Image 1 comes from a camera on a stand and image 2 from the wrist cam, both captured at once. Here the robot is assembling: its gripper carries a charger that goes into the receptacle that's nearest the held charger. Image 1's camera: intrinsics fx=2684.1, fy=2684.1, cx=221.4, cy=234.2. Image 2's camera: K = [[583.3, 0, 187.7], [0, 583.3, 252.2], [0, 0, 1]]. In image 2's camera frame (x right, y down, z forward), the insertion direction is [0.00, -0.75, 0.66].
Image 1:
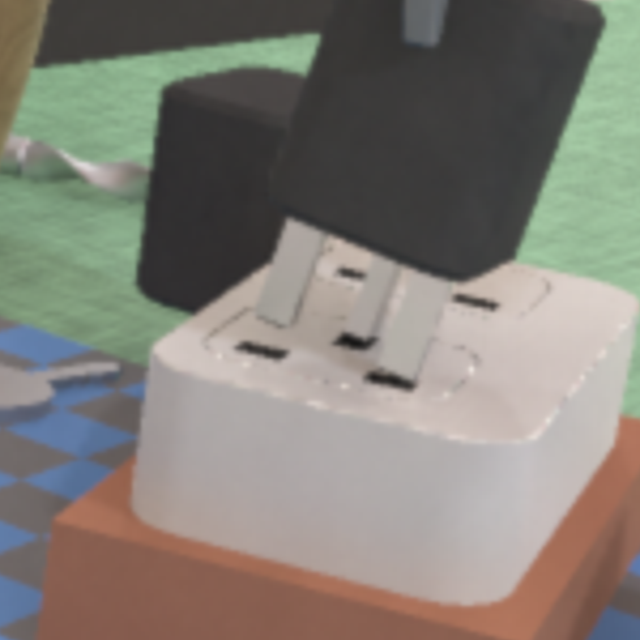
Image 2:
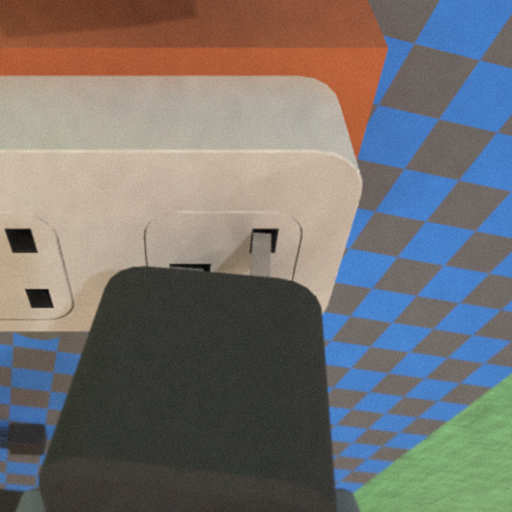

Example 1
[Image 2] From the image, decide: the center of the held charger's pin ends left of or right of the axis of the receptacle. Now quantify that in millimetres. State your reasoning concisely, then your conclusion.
Leading end at (217, 275), receptacle at (220, 271)
Gap along the axis ≈ 1.8 mm
Pushed straight in, it lands at (217, 269)
Its miss has a component of 3.2 px left
Scale that way ≈ 4.09 px/mm
Offset = 3.2 / 4.09 = 0.8 mm
Final answer: Left, 0.8 mm
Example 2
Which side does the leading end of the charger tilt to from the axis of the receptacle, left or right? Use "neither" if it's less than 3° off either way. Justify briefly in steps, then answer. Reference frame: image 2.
Leading end at (217, 275)
50 mm back along its center line: (193, 460)
If it were straight, that would be at (226, 484)
The difference has a component of 31.1 px left
At about 5.53 px/mm, that's 31.1 / 5.53 = 5.6 mm
Its rear end leans asin(5.6 / 50) = 6° that way, so its leading end points right
Final answer: Right
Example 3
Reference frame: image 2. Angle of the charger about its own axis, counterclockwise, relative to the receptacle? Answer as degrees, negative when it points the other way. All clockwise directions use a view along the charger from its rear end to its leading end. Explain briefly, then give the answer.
Across its leading end, its midline runs from (170, 271) to (265, 279)
Matched to the receptacle, that would run from (170, 271) to (265, 279)
So it's rolled about 0°
Final answer: 0
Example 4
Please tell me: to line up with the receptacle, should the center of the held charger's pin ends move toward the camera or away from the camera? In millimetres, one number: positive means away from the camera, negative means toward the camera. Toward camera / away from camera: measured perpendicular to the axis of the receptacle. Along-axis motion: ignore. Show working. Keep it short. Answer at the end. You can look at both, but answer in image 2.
Image 2: leading end at (217, 275), receptacle at (220, 271)
Image 1: leading end at (349, 340), receptacle at (342, 351)
Let g be the gap along the axis, d the offset away from image 2's camera, and s the offset to the right in image 2
s ≈ -0.8 mm
In image 2 it looks 0.9 mm out along the axis: 0.77 g + 0.64 d = 0.9
In image 1 it looks 0.8 mm across the axis (right is positive): -0.98 d - 0.18 s = 0.8
Solving: g = 1.7 mm, d = -0.7 mm
Final answer: 0.7
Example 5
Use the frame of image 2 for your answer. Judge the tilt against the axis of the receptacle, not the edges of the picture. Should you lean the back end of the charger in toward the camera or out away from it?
away
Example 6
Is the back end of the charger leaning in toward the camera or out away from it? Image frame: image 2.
toward
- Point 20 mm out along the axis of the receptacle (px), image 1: (361, 235)
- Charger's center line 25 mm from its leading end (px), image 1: (402, 200)
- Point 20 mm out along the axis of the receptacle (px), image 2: (224, 340)
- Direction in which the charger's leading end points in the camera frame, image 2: [0.12, -0.62, 0.77]
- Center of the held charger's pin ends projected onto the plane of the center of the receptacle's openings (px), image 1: (347, 351)
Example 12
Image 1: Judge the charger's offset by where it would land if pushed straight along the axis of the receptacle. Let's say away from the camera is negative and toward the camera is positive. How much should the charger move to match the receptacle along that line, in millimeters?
+0.7 mm
